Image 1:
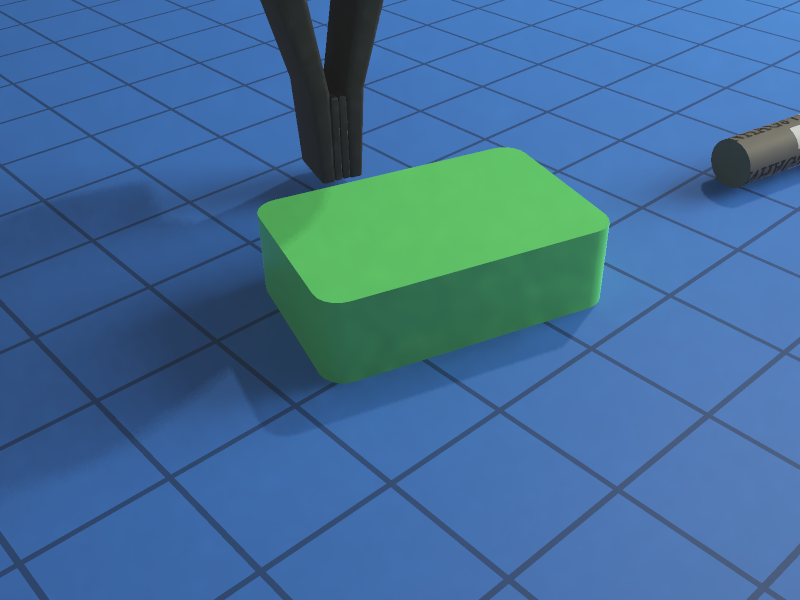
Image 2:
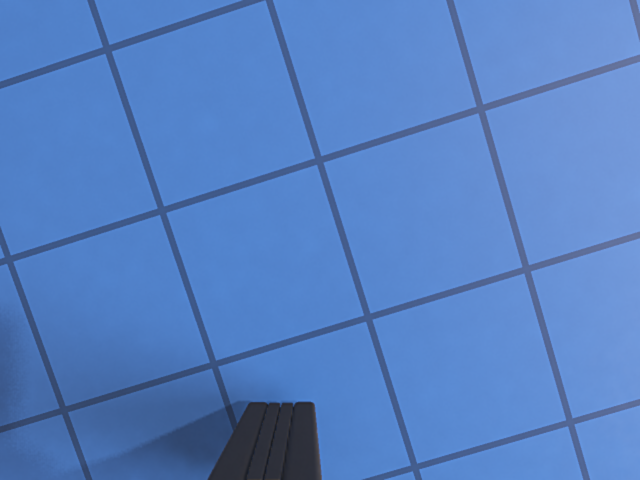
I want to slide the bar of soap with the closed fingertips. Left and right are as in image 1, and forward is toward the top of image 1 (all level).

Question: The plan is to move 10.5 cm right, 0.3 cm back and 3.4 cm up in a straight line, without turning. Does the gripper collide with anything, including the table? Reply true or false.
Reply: false
